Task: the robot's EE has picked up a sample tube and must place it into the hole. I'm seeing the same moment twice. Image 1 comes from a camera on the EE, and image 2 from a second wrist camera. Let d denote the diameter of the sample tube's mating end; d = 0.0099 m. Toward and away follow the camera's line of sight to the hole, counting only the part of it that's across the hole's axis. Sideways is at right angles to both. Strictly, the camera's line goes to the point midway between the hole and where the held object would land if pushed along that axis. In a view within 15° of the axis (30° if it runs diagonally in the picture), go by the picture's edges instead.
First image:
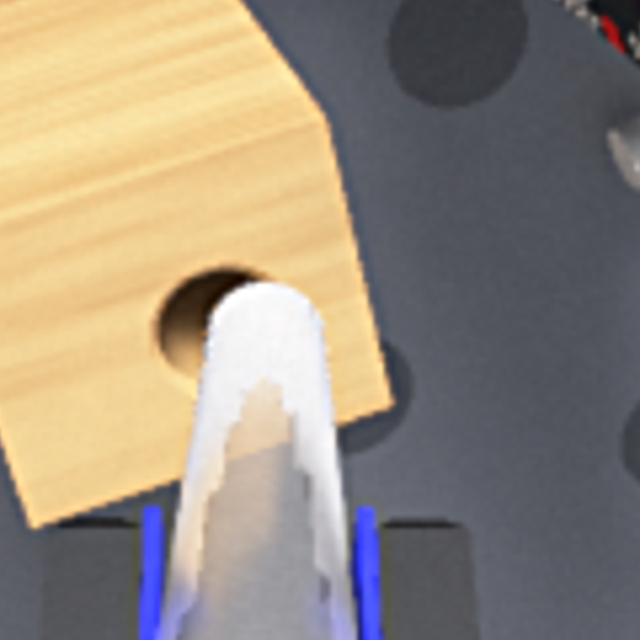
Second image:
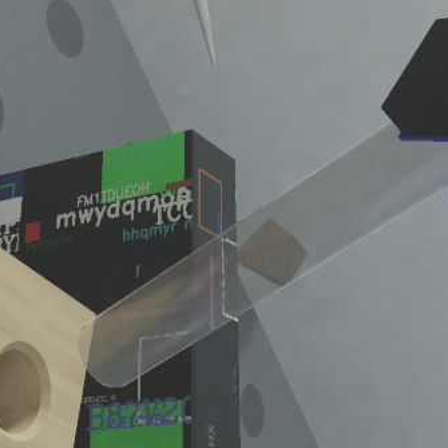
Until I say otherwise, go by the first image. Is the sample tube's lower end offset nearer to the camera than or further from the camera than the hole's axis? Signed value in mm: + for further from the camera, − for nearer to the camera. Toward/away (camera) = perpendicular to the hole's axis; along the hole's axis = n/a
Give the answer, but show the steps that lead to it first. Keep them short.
The first image: tip at x=265, y=339, hole at x=221, y=331
The second image: tip at x=101, y=356, hole at x=20, y=390
Let g be the gap along the axis, d the offset away from the first image's camera, and s the offset to the right in the first image
s ≈ 3.1 mm
In the first image it looks 2.1 mm out along the axis: 0.52 g + 0.85 d - 0.02 s = 2.1
In the second image it looks 11.1 mm out along the axis: 0.77 g - 0.15 d + 0.62 s = 11.1
Solving: g = 11.1 mm, d = -4.2 mm
So: -4.2
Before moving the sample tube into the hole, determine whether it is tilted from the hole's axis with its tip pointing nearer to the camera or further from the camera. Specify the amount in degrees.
20° further
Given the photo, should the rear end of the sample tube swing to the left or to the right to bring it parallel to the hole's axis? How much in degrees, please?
7° right
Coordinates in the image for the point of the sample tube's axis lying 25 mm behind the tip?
x=263, y=422
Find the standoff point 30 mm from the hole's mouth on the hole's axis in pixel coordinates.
x=310, y=519
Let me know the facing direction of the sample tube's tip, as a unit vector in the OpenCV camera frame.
[0.01, -0.14, 0.99]
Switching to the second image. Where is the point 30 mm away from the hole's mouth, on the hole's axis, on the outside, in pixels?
x=210, y=371
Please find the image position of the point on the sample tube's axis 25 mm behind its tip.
x=241, y=266
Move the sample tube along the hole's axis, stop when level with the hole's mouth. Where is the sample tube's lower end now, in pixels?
x=37, y=364
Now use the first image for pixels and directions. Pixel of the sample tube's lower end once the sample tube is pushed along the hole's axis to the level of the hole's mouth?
x=235, y=279
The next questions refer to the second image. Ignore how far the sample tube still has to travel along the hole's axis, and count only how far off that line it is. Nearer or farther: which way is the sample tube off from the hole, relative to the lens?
Farther
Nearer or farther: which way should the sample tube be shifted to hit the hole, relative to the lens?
Nearer
